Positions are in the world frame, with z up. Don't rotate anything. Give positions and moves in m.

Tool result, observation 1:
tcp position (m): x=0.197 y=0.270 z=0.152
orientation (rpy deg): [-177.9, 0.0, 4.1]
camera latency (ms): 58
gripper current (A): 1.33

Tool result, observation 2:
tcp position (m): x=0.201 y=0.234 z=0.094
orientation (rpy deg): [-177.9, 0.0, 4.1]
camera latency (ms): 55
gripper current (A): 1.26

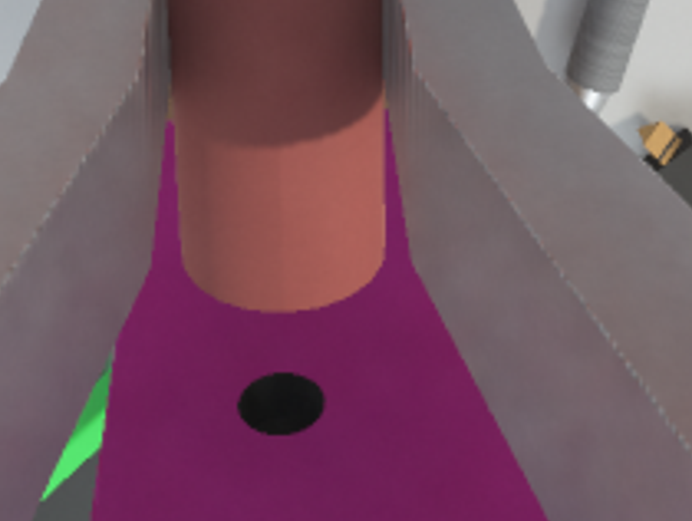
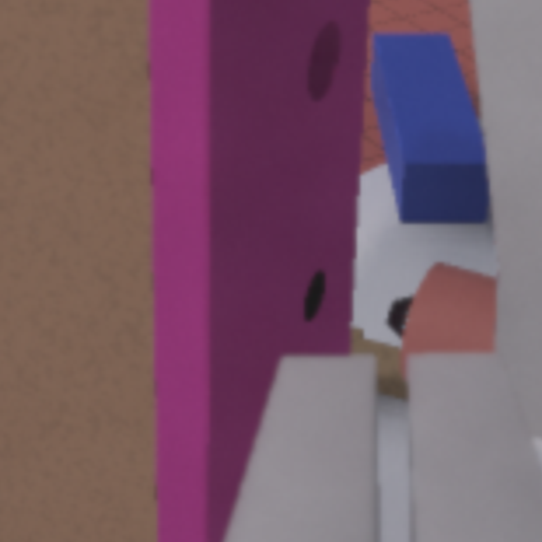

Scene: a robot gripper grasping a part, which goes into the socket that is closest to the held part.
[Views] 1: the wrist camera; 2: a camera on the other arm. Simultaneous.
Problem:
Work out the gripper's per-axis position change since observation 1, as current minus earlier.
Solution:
x=0.004 y=-0.036 z=-0.058
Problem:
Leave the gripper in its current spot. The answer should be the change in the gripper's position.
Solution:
x=0.000 y=0.000 z=0.000
